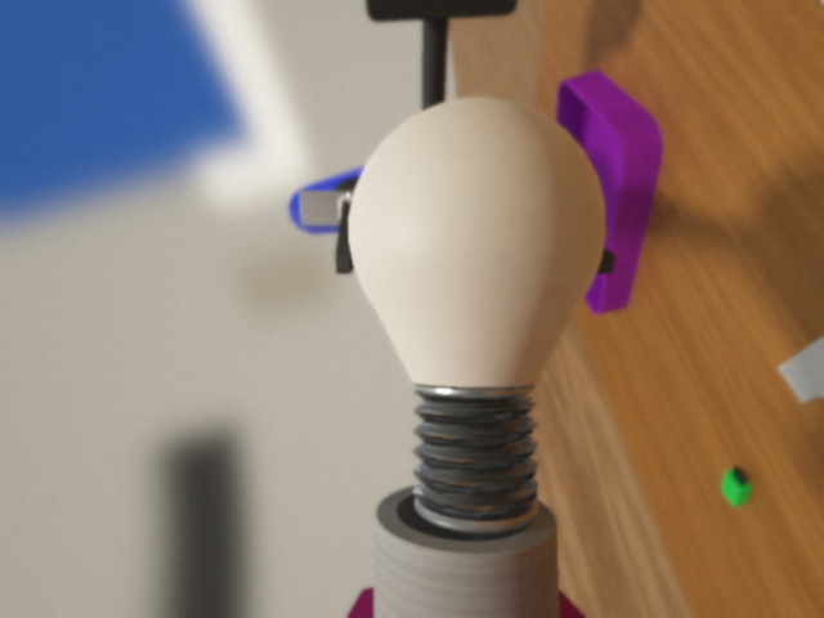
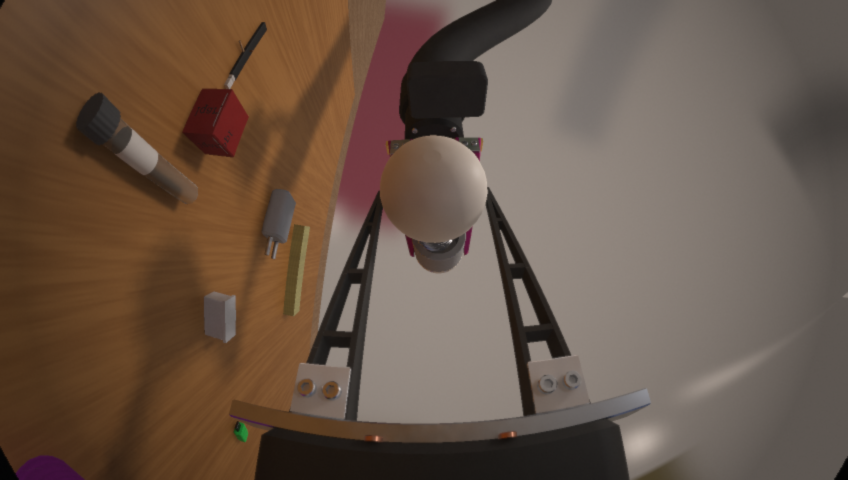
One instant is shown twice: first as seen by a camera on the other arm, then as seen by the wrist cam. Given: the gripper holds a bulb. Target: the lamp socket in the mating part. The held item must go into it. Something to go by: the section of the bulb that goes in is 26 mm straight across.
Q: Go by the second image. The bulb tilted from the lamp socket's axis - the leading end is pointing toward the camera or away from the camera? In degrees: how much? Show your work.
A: If it were straight, the bulb would be seen about 23° from end-on
It's seen about 23° from end-on
Its back end leans 23 - 23 = 0°
Final answer: 0 deg
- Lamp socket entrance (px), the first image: [463, 509]
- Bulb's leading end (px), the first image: [475, 508]
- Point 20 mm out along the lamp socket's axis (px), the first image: [462, 411]
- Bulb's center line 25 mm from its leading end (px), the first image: [473, 385]
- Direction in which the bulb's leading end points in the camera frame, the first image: [0.00, 1.00, -0.08]
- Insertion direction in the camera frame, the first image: [0.00, 1.00, -0.07]
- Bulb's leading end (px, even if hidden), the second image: [435, 234]
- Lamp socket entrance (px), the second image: [438, 234]
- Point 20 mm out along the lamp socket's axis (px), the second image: [438, 221]
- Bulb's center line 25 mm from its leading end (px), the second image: [434, 217]
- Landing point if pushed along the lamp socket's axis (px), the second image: [435, 234]
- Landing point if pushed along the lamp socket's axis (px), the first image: [475, 509]
